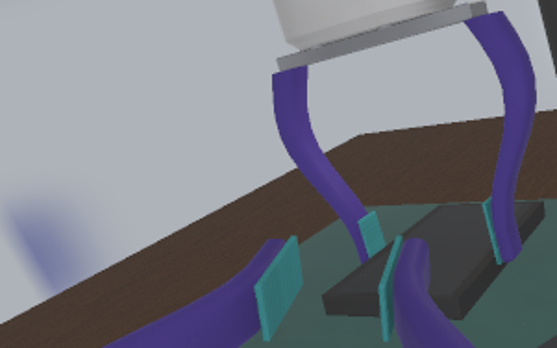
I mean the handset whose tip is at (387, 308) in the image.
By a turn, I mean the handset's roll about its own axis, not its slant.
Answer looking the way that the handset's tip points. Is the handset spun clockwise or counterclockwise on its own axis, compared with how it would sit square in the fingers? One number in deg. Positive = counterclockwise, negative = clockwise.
5

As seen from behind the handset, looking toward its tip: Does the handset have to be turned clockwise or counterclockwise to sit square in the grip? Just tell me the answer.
clockwise

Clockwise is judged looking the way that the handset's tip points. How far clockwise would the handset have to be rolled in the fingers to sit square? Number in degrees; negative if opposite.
5
